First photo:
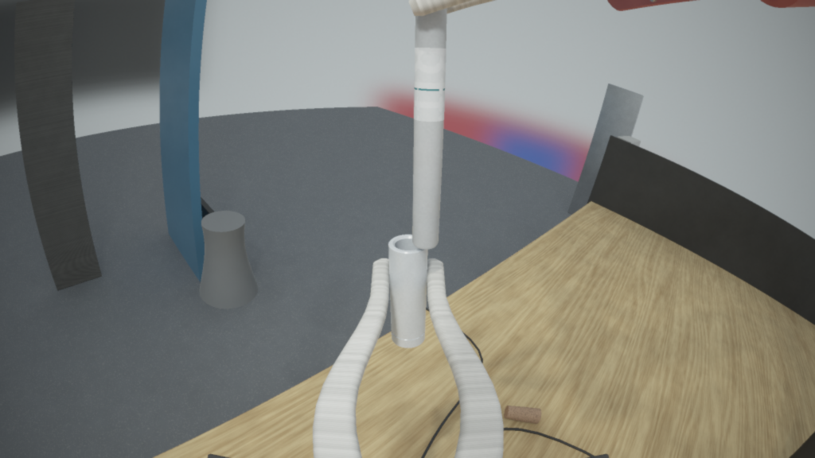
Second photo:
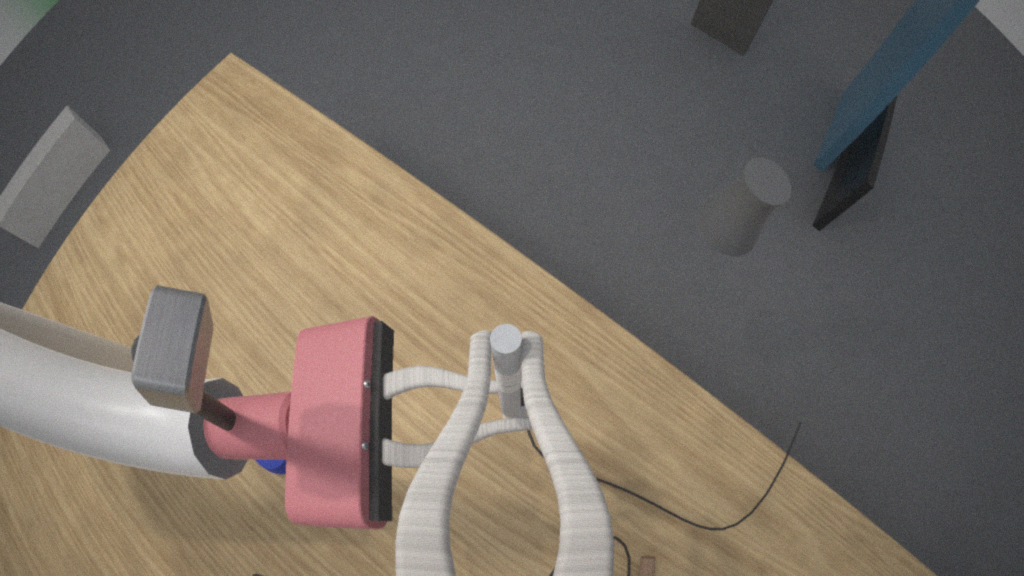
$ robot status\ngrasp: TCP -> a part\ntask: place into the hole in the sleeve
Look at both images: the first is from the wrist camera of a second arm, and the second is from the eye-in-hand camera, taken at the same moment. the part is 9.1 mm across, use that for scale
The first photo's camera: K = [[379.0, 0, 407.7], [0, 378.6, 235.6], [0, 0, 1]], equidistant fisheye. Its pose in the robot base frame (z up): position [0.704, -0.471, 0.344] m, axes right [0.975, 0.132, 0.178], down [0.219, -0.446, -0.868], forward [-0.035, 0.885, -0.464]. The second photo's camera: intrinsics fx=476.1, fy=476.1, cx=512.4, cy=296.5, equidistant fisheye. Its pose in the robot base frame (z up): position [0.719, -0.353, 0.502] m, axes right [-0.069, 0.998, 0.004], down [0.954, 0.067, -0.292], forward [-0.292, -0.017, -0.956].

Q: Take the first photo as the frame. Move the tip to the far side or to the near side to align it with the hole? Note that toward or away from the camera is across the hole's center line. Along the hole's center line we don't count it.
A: far side

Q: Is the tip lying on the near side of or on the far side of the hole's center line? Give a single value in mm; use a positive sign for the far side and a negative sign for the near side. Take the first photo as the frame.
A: -3.7

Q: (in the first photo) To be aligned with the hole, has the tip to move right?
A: no

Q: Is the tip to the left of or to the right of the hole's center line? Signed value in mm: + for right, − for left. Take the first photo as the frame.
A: 6.1

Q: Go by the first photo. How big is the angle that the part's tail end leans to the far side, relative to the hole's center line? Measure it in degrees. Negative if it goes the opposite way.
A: -2

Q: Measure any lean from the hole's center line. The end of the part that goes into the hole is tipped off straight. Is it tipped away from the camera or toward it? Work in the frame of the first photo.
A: away

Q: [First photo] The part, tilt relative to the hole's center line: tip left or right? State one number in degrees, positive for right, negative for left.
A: -1

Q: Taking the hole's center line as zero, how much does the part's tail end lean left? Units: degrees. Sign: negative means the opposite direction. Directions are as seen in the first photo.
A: -1
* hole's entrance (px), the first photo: (408, 242)
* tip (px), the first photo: (425, 243)
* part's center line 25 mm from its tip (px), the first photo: (427, 176)
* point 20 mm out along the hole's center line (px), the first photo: (408, 190)
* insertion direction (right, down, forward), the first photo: [0.00, 0.89, 0.45]
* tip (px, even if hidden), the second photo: (510, 408)
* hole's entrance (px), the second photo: (518, 396)
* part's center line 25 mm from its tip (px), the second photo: (509, 394)
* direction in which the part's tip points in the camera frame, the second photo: [0.01, 0.45, 0.89]
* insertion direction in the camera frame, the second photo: [-0.02, 0.46, 0.89]
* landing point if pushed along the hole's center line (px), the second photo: (510, 409)
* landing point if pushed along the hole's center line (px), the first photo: (425, 247)
